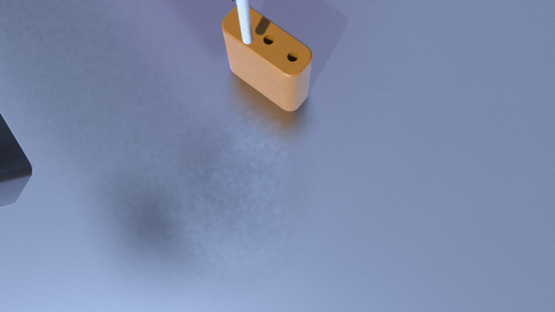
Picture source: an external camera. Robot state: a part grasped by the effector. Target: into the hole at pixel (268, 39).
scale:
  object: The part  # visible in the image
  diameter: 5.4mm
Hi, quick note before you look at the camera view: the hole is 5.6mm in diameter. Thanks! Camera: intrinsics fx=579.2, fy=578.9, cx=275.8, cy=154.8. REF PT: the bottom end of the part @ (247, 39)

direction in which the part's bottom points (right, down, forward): [0.02, 0.27, 0.96]
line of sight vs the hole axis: 27 degrees
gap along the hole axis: 11.5 mm
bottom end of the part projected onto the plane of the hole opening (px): (249, 49)
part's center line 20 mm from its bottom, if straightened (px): (245, 20)
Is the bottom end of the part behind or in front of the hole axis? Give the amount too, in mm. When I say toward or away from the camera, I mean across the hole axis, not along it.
4.8 mm in front
